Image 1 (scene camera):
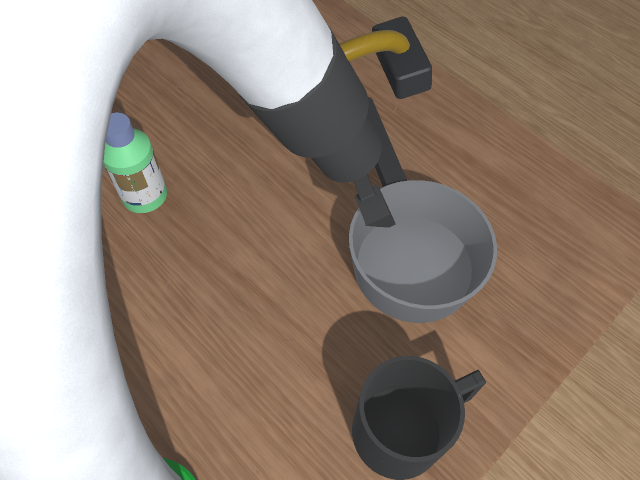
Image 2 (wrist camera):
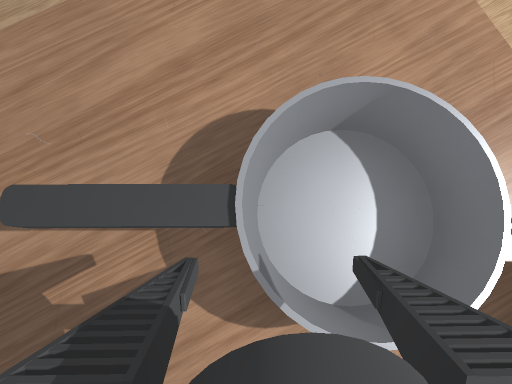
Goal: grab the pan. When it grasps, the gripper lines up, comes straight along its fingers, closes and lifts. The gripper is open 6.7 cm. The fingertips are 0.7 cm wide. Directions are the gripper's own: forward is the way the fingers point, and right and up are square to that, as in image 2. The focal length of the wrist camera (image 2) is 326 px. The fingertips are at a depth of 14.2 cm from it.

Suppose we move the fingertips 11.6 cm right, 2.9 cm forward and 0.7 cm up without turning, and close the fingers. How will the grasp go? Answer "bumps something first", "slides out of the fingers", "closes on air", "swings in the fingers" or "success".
swings in the fingers

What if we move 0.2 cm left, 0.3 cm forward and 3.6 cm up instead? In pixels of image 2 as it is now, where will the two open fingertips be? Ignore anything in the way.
(189, 183) and (351, 181)
